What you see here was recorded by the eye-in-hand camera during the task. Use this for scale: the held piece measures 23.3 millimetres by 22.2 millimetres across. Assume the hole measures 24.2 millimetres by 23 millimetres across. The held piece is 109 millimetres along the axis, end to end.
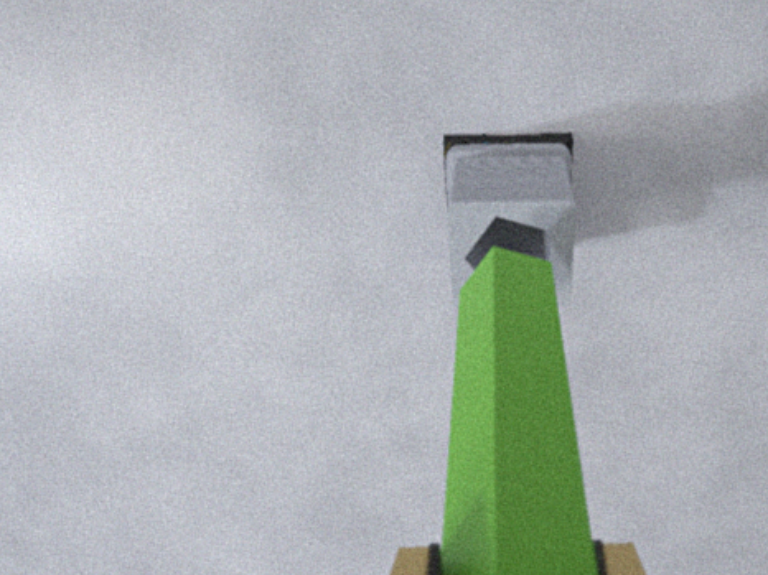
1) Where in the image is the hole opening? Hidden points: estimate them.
(511, 257)
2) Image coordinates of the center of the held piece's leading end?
(510, 288)
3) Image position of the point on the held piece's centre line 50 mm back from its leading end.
(515, 427)
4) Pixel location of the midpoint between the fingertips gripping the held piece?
(515, 571)
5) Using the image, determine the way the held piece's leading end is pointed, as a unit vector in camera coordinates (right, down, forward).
[-0.01, -0.58, 0.81]
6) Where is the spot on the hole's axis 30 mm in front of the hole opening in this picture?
(514, 319)
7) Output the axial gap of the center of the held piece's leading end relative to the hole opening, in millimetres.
18.6 mm
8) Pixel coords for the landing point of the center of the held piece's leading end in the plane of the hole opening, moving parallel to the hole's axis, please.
(508, 252)
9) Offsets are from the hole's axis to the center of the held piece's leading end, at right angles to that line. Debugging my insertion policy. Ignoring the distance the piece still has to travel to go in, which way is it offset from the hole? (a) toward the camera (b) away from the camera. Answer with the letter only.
a
